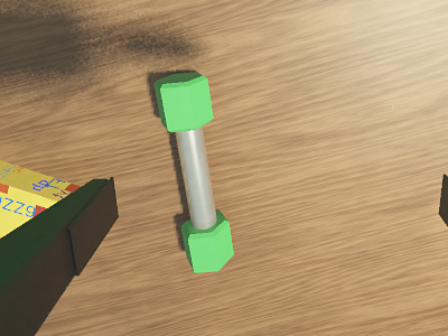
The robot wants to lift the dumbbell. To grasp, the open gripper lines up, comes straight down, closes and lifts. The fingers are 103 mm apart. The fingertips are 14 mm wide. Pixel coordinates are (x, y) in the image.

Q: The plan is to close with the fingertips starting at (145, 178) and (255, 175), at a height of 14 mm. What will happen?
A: It's held firmly, and lifts cleanly.
